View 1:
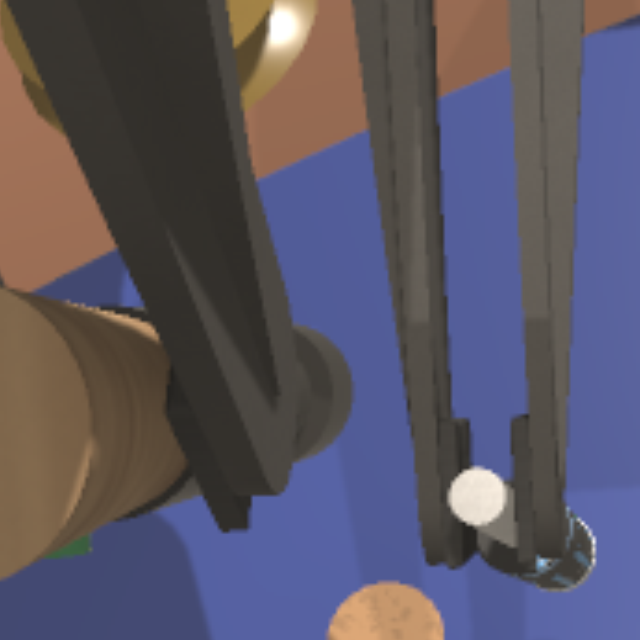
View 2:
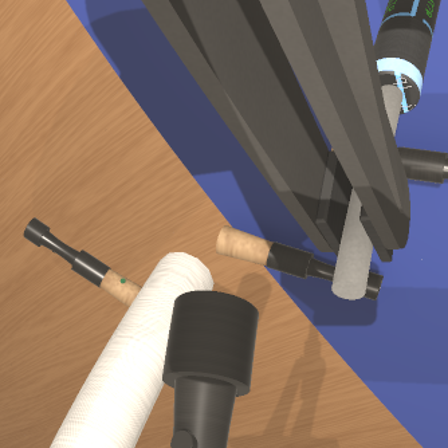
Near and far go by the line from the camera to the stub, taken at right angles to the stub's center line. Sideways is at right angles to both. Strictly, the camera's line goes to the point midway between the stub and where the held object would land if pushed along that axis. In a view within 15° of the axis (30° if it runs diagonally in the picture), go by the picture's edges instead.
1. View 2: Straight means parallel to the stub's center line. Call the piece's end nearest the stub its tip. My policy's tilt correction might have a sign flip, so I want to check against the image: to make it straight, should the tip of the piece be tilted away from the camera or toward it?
The tip should be tilted away from the camera.
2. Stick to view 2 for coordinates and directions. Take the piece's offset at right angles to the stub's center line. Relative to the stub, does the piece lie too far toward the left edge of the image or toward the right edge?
It lies too far toward the left edge.
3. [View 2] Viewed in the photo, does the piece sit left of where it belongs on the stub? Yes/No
Yes
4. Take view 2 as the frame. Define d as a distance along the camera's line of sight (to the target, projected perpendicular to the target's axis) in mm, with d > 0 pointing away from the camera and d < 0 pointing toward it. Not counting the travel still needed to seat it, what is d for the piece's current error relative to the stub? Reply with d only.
-1.5
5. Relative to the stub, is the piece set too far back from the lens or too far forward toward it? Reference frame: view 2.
Too far forward toward the lens, 1.5 mm.
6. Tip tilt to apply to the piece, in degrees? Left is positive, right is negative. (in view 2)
-4.9°
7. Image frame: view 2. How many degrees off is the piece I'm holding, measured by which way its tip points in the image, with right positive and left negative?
-4.9°
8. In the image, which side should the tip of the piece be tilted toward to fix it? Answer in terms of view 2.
Right
